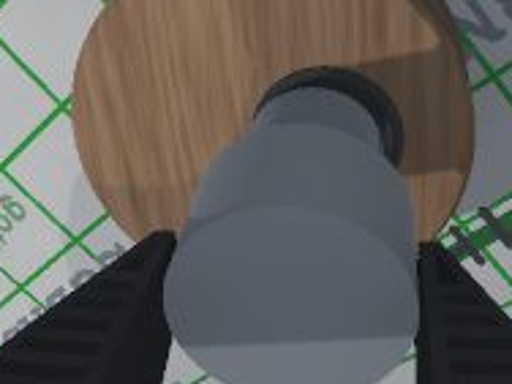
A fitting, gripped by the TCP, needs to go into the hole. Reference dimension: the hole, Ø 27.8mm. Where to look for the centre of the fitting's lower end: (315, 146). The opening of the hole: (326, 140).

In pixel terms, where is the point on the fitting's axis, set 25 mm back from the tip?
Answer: (304, 213)

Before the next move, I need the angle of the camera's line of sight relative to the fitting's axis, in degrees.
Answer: 29

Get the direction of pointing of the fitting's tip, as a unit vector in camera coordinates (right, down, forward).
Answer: [0.00, -0.54, 0.84]

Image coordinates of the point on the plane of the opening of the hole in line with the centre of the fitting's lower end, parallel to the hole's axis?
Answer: (317, 135)

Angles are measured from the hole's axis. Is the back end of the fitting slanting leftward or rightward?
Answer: It slants rightward.

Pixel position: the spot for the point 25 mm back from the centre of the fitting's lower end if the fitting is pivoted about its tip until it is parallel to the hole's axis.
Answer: (300, 213)

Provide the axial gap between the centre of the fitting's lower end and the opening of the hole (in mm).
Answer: 4.6

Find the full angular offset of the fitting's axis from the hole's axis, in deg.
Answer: 2
